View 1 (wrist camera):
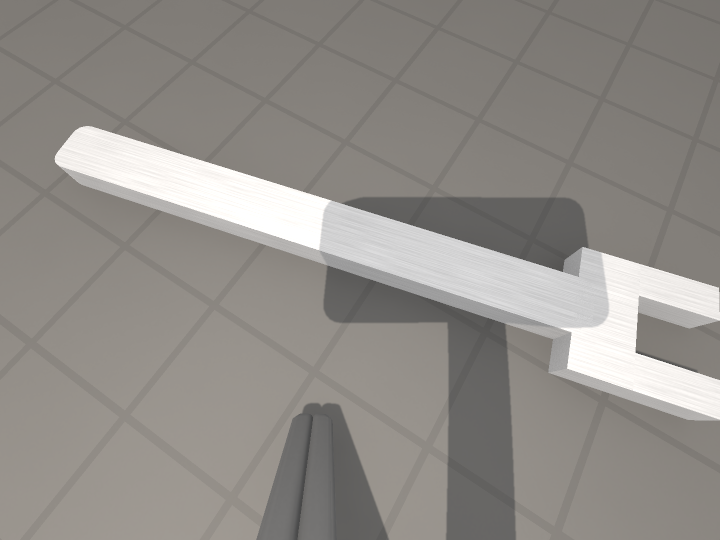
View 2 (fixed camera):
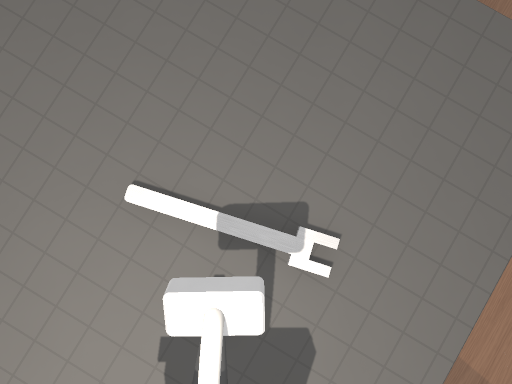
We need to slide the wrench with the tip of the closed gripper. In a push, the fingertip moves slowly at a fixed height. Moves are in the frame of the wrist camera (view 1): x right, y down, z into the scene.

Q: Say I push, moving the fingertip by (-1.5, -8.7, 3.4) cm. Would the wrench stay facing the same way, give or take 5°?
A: No

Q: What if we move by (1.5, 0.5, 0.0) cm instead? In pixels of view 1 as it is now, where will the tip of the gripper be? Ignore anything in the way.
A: (369, 440)

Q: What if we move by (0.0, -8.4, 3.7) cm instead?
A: (326, 151)

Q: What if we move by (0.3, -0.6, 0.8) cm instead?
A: (328, 392)
